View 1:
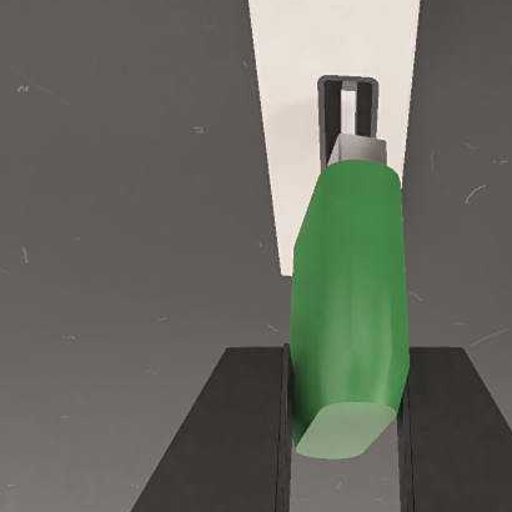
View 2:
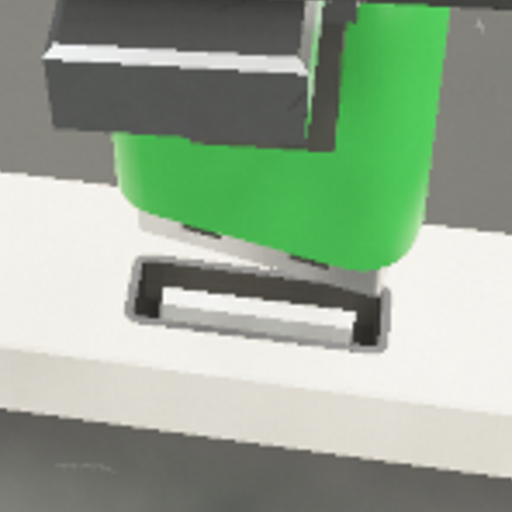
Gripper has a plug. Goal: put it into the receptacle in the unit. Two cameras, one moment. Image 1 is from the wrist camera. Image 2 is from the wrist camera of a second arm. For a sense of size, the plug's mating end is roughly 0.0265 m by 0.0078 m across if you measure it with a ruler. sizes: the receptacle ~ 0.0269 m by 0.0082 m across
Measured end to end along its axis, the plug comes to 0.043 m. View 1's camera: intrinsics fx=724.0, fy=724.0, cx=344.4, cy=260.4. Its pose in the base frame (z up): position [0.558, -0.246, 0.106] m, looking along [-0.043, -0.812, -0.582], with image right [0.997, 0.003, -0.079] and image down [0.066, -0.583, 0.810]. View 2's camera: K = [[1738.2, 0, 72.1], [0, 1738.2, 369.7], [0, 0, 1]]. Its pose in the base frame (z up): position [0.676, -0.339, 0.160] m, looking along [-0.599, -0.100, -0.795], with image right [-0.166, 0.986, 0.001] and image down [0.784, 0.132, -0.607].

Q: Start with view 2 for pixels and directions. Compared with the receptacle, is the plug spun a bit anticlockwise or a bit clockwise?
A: clockwise
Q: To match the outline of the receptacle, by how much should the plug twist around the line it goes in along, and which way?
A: Anticlockwise, 14°.
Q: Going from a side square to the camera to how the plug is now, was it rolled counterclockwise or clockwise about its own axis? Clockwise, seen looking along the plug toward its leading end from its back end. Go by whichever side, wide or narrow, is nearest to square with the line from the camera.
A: Clockwise
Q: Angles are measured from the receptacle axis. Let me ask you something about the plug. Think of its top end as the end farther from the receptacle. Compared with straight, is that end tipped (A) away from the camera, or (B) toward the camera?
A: B
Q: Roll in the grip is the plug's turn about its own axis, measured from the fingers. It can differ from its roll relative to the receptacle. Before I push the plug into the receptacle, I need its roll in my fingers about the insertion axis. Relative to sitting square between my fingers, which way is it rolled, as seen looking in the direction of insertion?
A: Clockwise
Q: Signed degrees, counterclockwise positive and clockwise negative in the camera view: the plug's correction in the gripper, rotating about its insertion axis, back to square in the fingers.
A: 14°
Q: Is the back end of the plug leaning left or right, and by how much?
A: Left, 4°
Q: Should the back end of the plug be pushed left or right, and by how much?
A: Right, 4°
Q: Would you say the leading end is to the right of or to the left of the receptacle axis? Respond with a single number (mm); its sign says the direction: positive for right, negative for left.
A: 0.0
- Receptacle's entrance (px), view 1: (347, 139)
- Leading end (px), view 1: (343, 185)
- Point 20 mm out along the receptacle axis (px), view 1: (338, 226)
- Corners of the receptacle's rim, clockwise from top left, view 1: (323, 79), (372, 82), (368, 190), (326, 187)
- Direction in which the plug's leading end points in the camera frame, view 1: [0.00, -0.86, 0.52]
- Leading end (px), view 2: (267, 236)
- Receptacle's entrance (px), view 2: (258, 303)
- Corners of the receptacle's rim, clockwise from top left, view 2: (142, 260), (383, 290), (378, 347), (132, 315)
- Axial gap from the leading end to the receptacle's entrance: 11.1 mm
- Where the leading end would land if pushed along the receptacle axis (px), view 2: (258, 303)
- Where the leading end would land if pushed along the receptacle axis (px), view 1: (348, 139)
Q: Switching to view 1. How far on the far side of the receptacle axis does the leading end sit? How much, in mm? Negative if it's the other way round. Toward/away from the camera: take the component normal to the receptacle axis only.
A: 0.0
